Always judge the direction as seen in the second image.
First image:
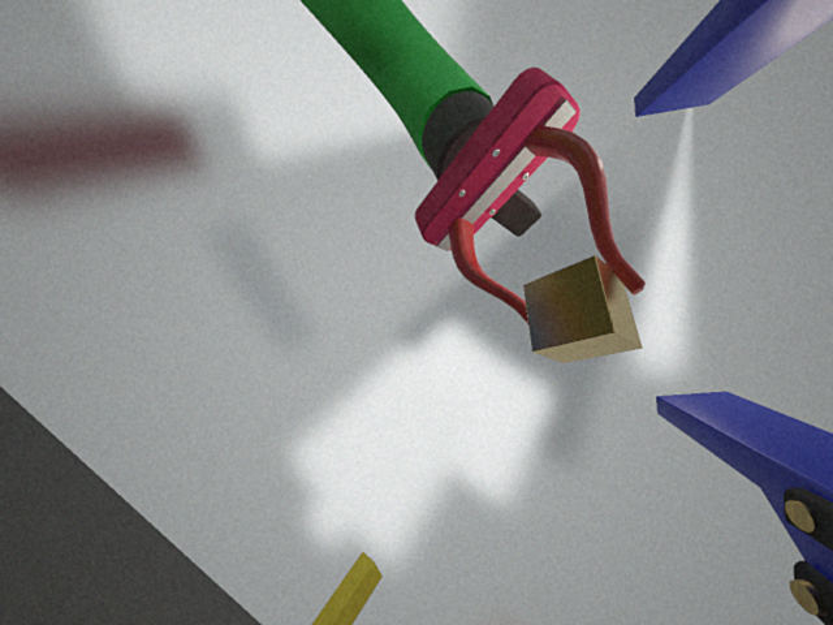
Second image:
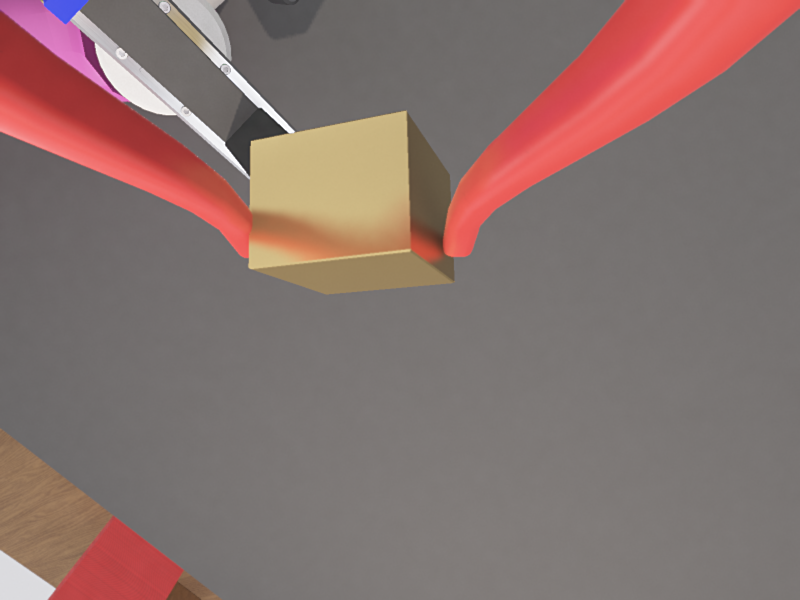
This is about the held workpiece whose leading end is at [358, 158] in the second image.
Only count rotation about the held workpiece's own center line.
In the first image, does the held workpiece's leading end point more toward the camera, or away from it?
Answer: toward

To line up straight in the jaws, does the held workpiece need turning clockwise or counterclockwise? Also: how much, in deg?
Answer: clockwise, 18.5°

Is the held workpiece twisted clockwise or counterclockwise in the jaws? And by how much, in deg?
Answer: counterclockwise, 18.5°
